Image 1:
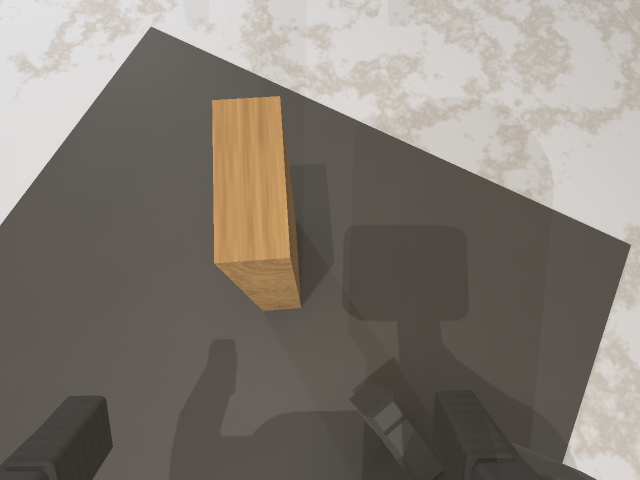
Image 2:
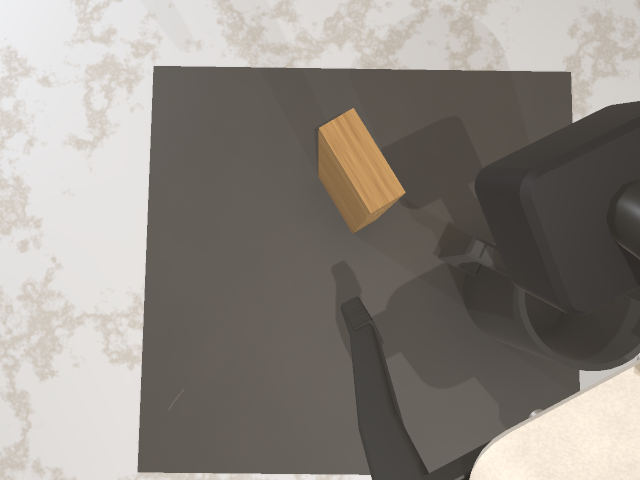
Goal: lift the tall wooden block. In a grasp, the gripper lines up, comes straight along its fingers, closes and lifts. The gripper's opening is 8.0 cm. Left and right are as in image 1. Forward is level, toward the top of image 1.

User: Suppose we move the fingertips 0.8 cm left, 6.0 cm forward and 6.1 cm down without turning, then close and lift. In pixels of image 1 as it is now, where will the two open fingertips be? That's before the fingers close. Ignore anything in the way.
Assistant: [176, 248] and [365, 247]

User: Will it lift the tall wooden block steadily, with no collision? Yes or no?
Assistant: Yes

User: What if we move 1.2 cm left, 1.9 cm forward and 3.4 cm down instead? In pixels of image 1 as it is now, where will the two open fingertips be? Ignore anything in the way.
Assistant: [129, 345] and [367, 342]

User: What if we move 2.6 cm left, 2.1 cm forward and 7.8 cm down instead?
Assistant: [138, 344] and [321, 342]

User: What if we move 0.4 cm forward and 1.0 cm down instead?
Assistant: [128, 400] and [422, 395]
